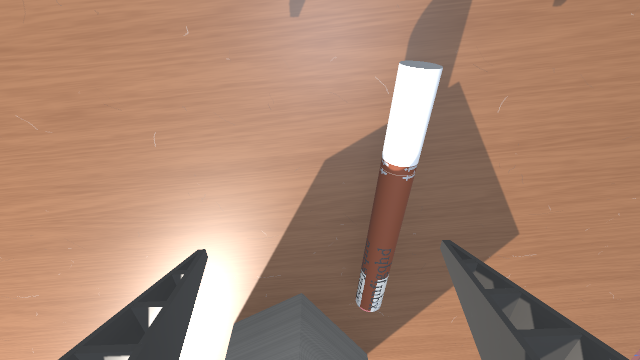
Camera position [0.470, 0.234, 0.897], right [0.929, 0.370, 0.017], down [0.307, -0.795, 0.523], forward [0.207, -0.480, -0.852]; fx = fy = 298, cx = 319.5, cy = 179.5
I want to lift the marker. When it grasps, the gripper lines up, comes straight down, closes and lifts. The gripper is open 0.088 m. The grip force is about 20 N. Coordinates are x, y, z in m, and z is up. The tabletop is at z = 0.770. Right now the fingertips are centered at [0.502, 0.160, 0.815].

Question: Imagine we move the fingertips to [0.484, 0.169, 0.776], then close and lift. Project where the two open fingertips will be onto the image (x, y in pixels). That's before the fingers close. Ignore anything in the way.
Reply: [196, 167] and [387, 160]

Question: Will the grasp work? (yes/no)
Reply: no
